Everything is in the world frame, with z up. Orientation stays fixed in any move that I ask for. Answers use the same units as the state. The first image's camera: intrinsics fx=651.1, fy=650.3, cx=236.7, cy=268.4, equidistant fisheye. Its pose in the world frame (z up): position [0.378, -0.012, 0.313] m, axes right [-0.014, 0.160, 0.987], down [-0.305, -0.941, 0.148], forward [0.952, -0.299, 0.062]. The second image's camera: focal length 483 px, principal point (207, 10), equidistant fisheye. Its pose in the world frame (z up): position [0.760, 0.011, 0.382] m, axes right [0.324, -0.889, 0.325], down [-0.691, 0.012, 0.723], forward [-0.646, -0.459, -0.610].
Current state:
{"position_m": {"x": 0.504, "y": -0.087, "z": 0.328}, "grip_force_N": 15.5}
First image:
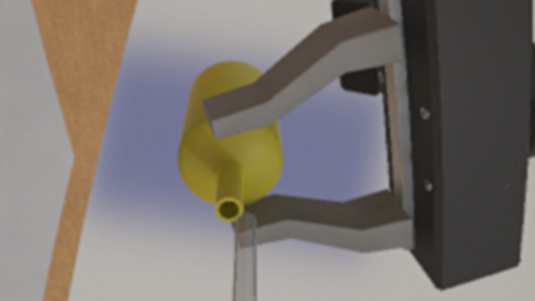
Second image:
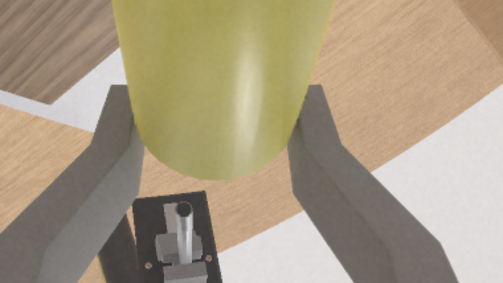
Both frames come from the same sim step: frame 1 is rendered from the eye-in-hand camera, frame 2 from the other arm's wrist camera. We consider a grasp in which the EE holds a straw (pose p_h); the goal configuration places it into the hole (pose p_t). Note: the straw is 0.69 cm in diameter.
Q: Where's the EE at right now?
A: {"x": 0.504, "y": -0.087, "z": 0.328}

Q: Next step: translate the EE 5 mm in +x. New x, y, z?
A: {"x": 0.509, "y": -0.087, "z": 0.328}

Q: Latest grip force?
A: 15.5 N

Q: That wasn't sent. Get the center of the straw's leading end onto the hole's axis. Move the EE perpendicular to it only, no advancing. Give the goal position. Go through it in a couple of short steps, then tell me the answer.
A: Now at {"x": 0.504, "y": -0.087, "z": 0.328}
Move by {"x": 0.004, "y": -0.011, "z": -0.004}
x: 0.504 + 0.004 = 0.508
y: -0.087 - 0.011 = -0.098
z: 0.328 - 0.004 = 0.324
=> {"x": 0.508, "y": -0.098, "z": 0.324}
